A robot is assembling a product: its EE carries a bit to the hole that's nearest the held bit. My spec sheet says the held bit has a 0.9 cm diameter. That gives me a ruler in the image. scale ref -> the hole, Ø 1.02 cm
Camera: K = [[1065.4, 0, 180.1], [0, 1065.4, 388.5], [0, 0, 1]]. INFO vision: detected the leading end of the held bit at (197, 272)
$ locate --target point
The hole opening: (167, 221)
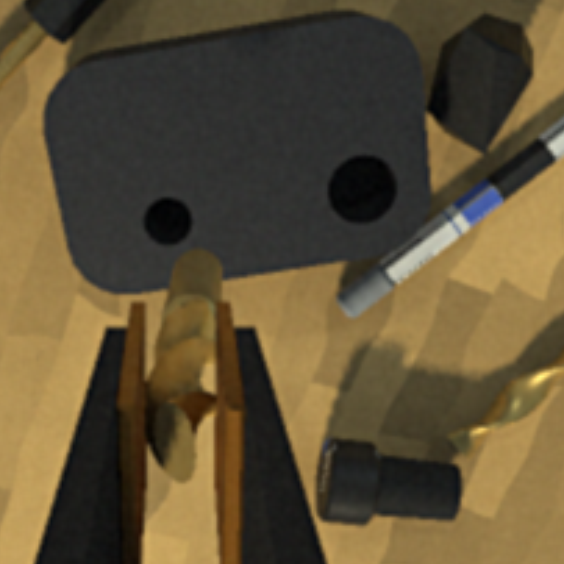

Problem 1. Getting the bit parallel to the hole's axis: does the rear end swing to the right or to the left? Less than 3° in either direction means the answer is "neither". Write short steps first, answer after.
Leading end at (197, 272)
50 mm back along its center line: (188, 341)
If it were straight, that would be at (203, 371)
The difference has a component of 14.7 px to the left
At about 7.2 px/mm, that's 14.7 / 7.2 = 2.0 mm
Its rear end leans asin(2.0 / 50) = 2° that way, so its leading end points to the right
Answer: neither
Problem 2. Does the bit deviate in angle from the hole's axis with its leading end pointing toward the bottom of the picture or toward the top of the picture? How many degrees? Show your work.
Leading end at (197, 272)
50 mm back along its center line: (188, 341)
If it were straight, that would be at (203, 371)
The difference has a component of 29.0 px toward the top of the picture
At about 6.75 px/mm, that's 29.0 / 6.75 = 4.3 mm
Its rear end leans asin(4.3 / 50) = 5° that way, so its leading end points toward the bottom of the picture
Answer: Down, 5°
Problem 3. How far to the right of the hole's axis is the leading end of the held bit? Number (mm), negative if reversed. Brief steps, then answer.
Leading end at (197, 272), hole at (167, 221)
Gap along the axis ≈ 27.5 mm
Pushed straight in, it lands at (195, 235)
Its miss has a component of 28.0 px to the right
Scale that way ≈ 4.85 px/mm
Offset = 28.0 / 4.85 = 5.8 mm
Answer: 5.8
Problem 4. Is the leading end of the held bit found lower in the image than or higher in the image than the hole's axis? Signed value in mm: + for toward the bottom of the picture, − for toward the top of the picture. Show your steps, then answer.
Leading end at (197, 272), hole at (167, 221)
Gap along the axis ≈ 27.5 mm
Pushed straight in, it lands at (195, 235)
Its miss has a component of 14.3 px toward the bottom of the picture
Scale that way ≈ 4.76 px/mm
Offset = 14.3 / 4.76 = 3.0 mm
Answer: 3.0
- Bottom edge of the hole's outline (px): (168, 245)
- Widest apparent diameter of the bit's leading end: 39 px
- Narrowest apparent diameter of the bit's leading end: 39 px
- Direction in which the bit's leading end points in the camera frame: [0.04, -0.30, 0.95]
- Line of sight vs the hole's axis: 13°
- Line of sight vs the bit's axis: 11°
